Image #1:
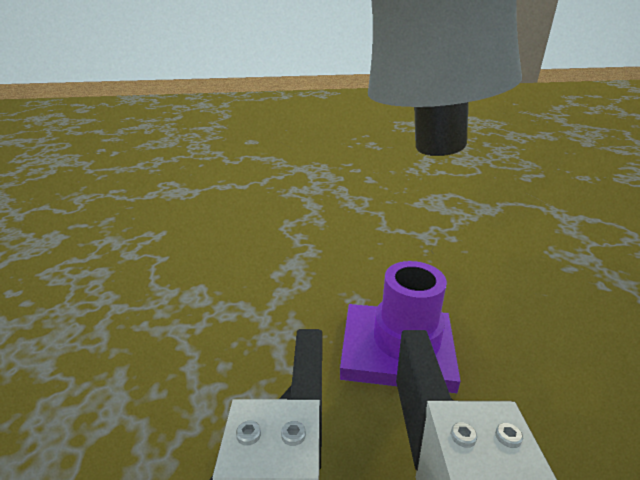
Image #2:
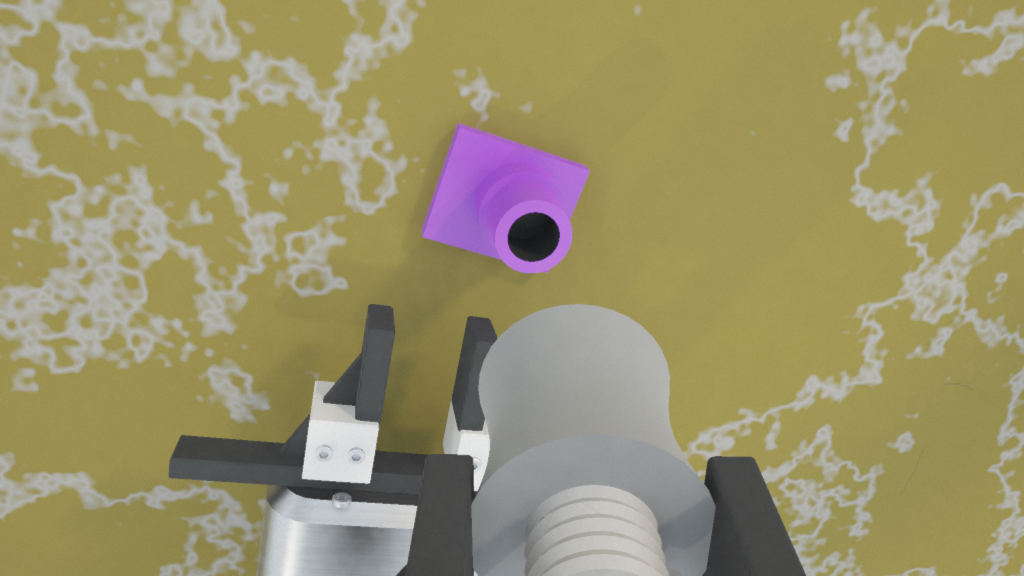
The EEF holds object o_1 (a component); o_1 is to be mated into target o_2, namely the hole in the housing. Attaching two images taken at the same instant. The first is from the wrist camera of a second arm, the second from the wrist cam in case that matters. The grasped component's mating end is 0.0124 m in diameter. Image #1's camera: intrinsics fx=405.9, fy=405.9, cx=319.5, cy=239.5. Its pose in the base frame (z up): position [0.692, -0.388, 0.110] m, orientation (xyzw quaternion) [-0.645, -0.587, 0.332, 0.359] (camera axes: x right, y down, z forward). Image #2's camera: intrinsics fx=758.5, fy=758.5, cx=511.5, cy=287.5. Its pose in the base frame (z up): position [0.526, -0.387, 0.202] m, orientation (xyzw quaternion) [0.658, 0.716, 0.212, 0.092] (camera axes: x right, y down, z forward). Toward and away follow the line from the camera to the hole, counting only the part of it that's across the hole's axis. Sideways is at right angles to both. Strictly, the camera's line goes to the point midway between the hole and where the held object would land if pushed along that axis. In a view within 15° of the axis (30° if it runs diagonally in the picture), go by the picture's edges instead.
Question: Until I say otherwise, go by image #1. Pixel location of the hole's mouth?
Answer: (415, 278)

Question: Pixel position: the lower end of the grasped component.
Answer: (440, 146)

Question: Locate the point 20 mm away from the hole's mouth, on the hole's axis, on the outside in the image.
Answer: (423, 223)

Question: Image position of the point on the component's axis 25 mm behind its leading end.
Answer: (441, 37)

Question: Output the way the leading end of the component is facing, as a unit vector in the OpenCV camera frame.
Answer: [0.16, 0.82, 0.54]

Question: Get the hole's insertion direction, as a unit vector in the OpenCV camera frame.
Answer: [0.01, 0.85, 0.52]

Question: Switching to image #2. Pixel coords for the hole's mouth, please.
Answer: (533, 237)

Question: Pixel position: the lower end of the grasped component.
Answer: (568, 346)

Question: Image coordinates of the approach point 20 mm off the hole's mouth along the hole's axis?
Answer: (549, 270)

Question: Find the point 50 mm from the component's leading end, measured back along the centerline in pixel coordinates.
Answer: (590, 530)

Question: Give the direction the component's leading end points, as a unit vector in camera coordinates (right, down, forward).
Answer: [0.01, -0.43, 0.90]

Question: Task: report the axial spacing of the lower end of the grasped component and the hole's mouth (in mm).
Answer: 45.0 mm

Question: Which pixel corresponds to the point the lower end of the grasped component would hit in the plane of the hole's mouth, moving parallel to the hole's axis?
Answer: (529, 256)

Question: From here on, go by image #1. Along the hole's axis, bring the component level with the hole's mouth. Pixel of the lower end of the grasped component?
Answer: (419, 288)

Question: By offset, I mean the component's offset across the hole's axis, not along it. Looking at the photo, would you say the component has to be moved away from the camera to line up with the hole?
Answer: Yes

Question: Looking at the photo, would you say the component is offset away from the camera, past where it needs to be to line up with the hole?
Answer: No

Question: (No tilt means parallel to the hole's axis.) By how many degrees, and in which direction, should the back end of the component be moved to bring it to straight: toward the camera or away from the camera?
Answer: 4°, away from the camera

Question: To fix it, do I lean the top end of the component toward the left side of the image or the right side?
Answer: Right side

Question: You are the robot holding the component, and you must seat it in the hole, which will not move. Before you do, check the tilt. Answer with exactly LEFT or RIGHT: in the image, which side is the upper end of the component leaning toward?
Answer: LEFT
